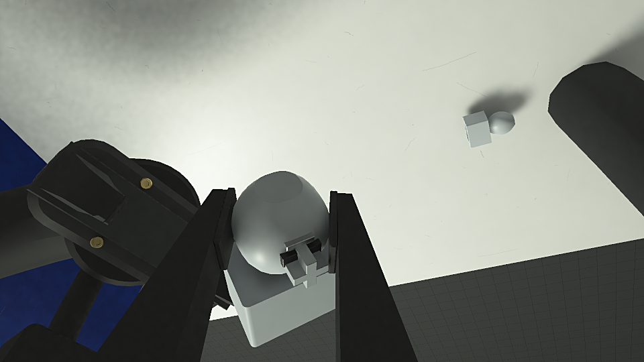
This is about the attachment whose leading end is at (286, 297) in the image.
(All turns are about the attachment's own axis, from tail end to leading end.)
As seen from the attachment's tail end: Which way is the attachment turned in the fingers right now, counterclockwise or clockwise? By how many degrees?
counterclockwise, 29.6 degrees
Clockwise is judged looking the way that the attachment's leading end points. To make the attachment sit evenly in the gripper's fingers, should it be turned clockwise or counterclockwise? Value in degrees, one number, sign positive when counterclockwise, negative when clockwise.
-29.6
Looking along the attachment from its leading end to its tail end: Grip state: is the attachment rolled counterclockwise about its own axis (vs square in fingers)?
no
